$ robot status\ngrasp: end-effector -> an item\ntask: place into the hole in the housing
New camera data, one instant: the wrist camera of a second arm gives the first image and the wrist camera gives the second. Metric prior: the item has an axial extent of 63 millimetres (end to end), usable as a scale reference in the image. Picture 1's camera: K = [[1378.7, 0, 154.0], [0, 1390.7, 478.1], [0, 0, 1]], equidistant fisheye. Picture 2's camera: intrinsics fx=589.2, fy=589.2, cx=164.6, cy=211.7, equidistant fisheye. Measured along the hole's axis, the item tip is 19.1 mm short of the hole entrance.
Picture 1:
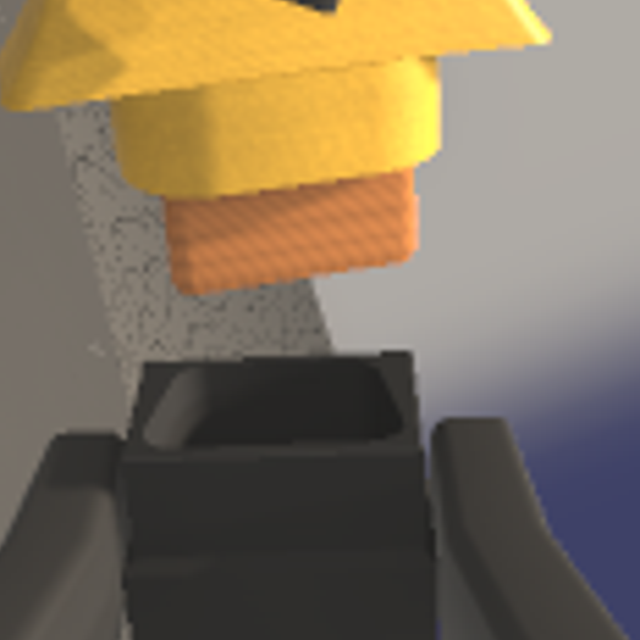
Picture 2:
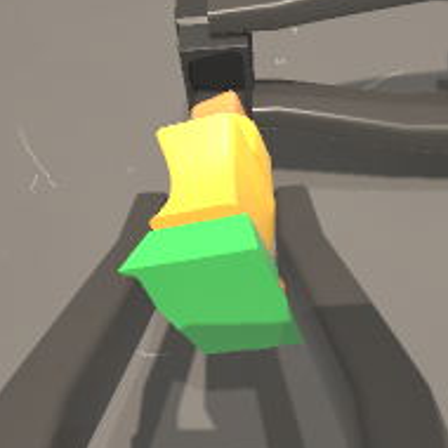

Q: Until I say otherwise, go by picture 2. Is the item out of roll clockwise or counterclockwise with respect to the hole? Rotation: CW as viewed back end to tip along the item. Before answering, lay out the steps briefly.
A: Across its tip, its midline runs from (202, 126) to (246, 116)
Matched to the hole, that would run from (201, 123) to (247, 120)
So it's rolled about 14° counterclockwise
Final answer: counterclockwise
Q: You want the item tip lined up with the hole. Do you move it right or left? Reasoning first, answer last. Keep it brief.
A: Tip at (224, 121), hole at (217, 84)
Gap along the axis ≈ 19.1 mm
Pushed straight in, it lands at (223, 79)
Its miss has a component of 5.8 px right
Scale that way ≈ 3.03 px/mm
Offset = 5.8 / 3.03 = 1.9 mm
Final answer: left
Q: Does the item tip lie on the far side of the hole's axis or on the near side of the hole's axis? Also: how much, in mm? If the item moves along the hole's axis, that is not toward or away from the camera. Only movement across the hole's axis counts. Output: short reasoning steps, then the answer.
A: Picture 2: tip at (224, 121), hole at (217, 84)
Picture 1: tip at (283, 251), hole at (274, 401)
Let g be the gap along the axis, d the offset away from picture 2's camera, and s the offset to the right in picture 2
s ≈ 1.9 mm
In picture 2 it looks 11.5 mm out along the axis: 0.7 g + 0.72 d - 0.01 s = 11.5
In picture 1 it looks 2.2 mm across the axis (right is positive): -0.99 d - 0.14 s = 2.2
Solving: g = 19.0 mm, d = -2.5 mm
Final answer: near side, 2.5 mm
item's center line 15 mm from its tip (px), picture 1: (272, 114)
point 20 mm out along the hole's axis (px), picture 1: (261, 236)
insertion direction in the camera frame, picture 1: [0.11, 0.83, 0.54]
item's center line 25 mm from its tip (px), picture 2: (225, 187)
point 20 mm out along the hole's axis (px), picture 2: (218, 129)
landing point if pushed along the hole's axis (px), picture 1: (294, 409)
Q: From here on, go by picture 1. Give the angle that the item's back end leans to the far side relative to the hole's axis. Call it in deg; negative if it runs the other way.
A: 0
